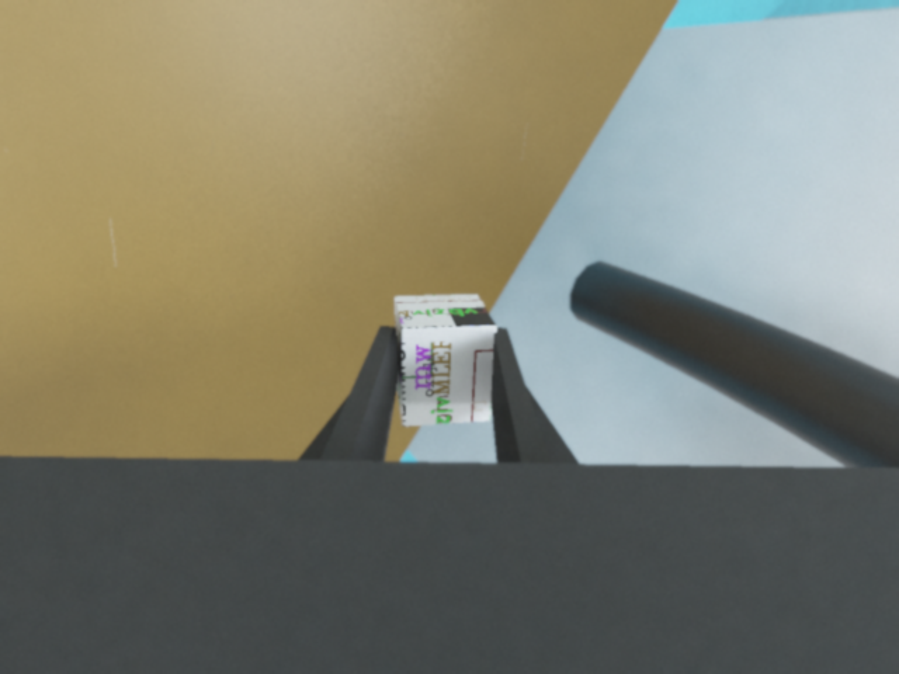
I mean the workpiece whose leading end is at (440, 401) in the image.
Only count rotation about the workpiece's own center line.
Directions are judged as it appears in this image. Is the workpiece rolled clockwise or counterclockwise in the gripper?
Counterclockwise

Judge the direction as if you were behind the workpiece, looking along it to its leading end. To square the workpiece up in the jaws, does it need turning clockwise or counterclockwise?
Clockwise

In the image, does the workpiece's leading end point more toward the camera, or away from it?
Away

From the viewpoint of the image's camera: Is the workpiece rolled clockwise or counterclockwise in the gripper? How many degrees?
Counterclockwise, 10.0°
